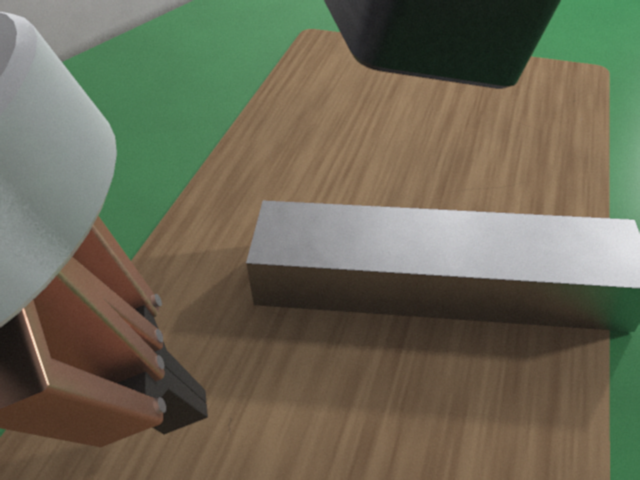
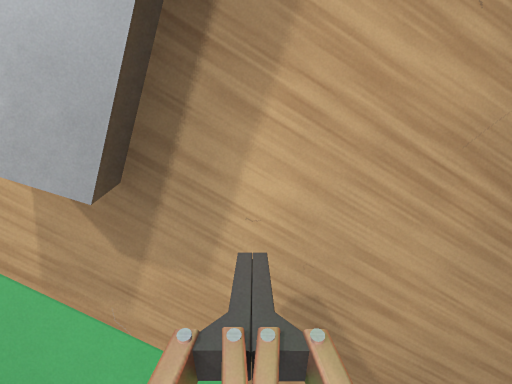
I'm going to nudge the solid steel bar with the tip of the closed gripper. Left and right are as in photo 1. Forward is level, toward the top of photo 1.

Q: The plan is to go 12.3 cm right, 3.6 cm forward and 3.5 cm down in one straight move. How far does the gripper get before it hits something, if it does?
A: About 5.5 cm
